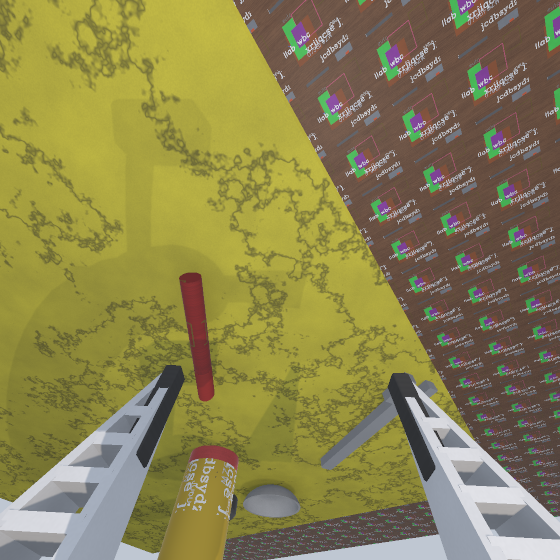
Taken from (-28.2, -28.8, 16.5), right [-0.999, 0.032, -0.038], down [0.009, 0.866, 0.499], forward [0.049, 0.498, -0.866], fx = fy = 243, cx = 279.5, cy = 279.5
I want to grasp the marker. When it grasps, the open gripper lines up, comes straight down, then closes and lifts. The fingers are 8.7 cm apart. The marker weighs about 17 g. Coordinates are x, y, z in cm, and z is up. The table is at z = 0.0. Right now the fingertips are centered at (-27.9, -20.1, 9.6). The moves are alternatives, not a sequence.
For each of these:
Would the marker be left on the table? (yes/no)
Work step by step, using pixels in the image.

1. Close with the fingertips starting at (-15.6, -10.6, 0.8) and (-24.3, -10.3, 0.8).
Open fingertips: (160, 363) and (251, 366)
Their height above the table: 0.8 cm
Way in: clear.
The fingers overlap it by 0.8 cm from their tips.
Width at the pads: 1.5 cm
Once gripped, the pads press on it about 5° from head-on.
Weight: about 17 g
Center of mass: (199, 345), 2.7 cm horizontally from the middle of where it's gripped
The pads can hold that.
Answer: no

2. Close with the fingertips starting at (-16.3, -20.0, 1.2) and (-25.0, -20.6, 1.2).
Open fingertips: (132, 281) and (246, 272)
Their height above the table: 1.2 cm
Way in: clear.
The fingers overlap it by 0.4 cm from their tips.
They meet a corner or a slope.
That's too steep for friction to hold.
Answer: yes

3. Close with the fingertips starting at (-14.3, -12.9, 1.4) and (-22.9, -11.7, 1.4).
Open fingertips: (136, 351) and (233, 361)
Their height above the table: 1.4 cm
Way in: clear.
The fingers overlap it by 0.2 cm from their tips.
They only catch its edge, so the first finger pushes it aside.
Answer: yes

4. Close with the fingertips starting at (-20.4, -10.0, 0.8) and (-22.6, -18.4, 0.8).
Open fingertips: (211, 368) and (220, 295)
Their height above the table: 0.8 cm
Way in: a finger hits the marker at (204, 378).
Answer: yes

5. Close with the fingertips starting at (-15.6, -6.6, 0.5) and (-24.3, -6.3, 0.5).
Open fingertips: (172, 388) and (254, 391)
Their height above the table: 0.5 cm
Way in: clear.
The fingers overlap it by 1.1 cm from their tips.
Width at the pads: 1.5 cm
Once gripped, the pads press on it head-on.
Weight: about 17 g
Center of mass: (199, 345), 6.7 cm horizontally from the middle of where it's gripped
The pads can hold that.
Answer: no

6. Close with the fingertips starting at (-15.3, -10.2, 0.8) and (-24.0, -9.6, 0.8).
Open fingertips: (158, 367) and (248, 372)
Their height above the table: 0.8 cm
Way in: clear.
The fingers overlap it by 0.8 cm from their tips.
Width at the pads: 1.5 cm
Once gripped, the pads press on it about 5° from head-on.
Weight: about 17 g
Center of mass: (199, 345), 3.1 cm horizontally from the middle of where it's gripped
The pads can hold that.
Answer: no
